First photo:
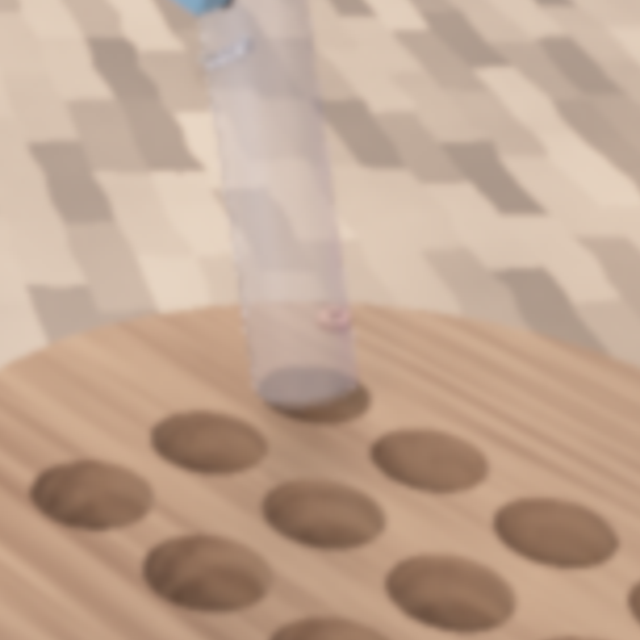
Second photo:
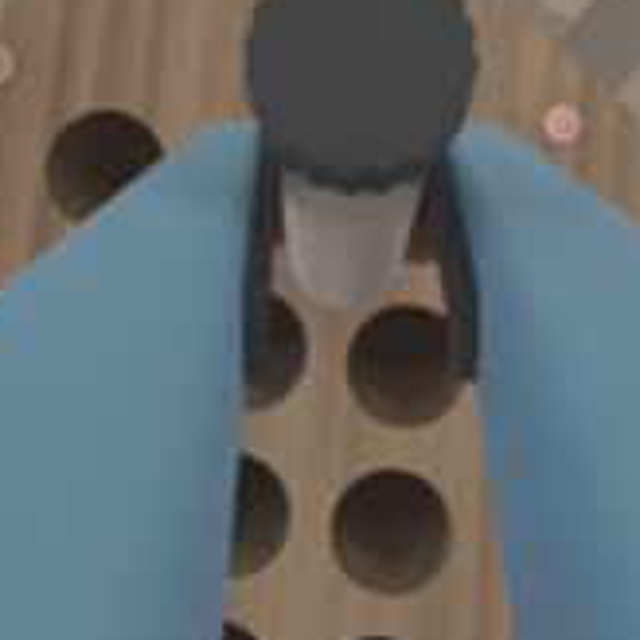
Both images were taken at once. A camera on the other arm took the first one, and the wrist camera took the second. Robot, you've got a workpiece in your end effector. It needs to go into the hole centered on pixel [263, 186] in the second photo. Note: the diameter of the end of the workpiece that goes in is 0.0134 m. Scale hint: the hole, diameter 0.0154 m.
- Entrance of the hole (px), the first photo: (209, 441)
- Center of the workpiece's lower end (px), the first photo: (307, 389)
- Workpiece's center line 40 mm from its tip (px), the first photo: (264, 85)
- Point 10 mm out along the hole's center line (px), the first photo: (216, 375)
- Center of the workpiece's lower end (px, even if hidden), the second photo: (344, 253)
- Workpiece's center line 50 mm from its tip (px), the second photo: (351, 167)
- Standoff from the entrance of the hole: 7 mm
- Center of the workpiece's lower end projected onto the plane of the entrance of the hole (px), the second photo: (343, 245)
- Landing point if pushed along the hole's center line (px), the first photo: (301, 435)

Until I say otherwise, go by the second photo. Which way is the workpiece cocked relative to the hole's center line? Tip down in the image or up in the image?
Down

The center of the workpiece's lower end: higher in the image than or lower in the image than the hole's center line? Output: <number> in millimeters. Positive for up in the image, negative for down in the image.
-7

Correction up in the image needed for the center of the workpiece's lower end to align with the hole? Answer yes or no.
Yes

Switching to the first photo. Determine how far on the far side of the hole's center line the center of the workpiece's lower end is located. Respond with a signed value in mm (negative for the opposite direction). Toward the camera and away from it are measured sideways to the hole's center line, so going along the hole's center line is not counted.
4

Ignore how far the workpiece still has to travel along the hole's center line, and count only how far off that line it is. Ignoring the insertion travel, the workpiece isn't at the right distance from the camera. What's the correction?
Bring it closer to the camera.

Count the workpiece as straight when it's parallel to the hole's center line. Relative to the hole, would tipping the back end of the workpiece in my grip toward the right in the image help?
Yes

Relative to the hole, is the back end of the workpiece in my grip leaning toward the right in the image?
No
